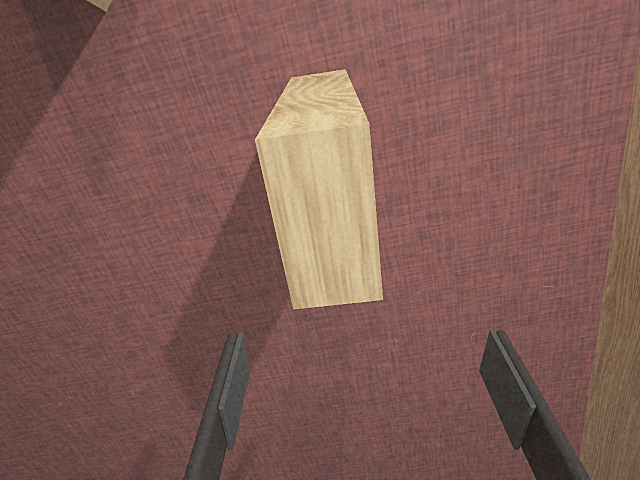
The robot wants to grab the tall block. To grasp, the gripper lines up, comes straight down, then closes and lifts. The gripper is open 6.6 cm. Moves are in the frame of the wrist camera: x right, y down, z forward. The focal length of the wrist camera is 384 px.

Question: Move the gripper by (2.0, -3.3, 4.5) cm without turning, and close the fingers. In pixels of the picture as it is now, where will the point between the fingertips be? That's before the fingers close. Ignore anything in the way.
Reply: (400, 234)

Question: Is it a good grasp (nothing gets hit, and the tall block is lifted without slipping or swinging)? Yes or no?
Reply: No
